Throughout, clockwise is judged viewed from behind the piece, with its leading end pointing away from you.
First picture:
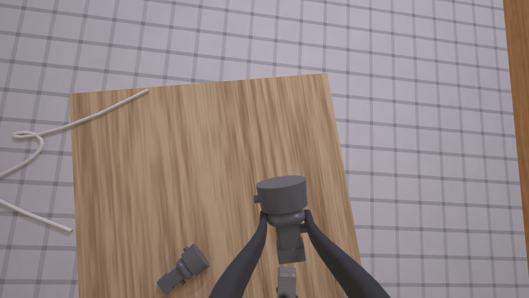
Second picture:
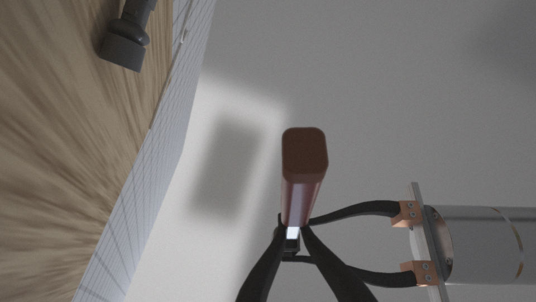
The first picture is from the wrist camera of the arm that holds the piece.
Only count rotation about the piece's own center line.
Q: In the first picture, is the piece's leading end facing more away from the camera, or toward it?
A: away
